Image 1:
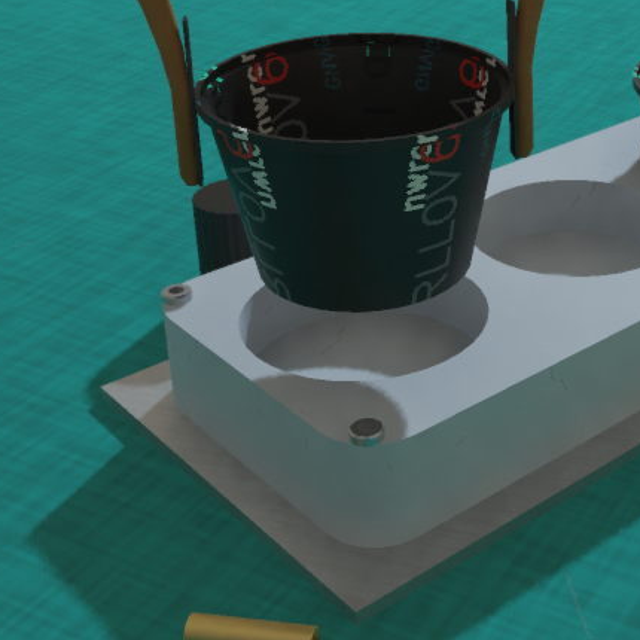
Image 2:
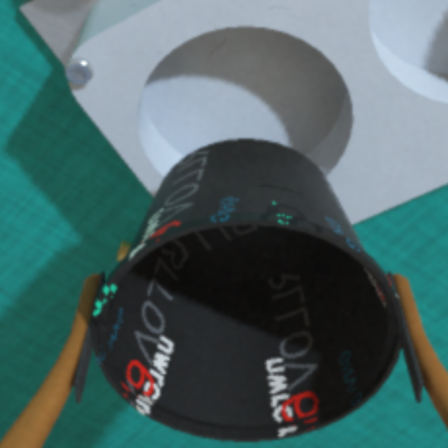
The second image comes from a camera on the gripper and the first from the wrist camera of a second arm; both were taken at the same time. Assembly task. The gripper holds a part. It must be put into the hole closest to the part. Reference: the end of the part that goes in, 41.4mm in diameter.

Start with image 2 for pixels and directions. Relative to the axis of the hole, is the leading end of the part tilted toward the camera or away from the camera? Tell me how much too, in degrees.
0°
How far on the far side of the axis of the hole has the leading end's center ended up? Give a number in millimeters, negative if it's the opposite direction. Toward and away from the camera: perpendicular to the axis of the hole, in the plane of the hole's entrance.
12.1
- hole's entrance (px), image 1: (364, 312)
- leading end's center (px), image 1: (366, 259)
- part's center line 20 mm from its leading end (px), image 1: (361, 165)
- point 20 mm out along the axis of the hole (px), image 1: (360, 227)
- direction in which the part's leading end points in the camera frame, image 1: [-0.01, 0.92, 0.40]
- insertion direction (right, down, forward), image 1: [-0.01, 0.92, 0.40]
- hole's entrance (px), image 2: (245, 122)
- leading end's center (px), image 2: (245, 213)
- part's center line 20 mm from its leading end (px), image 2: (246, 276)
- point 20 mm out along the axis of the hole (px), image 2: (246, 173)
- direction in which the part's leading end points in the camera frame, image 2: [0.00, -0.48, 0.88]
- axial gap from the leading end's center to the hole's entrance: 19.0 mm
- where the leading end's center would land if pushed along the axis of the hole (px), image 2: (244, 163)
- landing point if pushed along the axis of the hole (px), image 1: (370, 342)
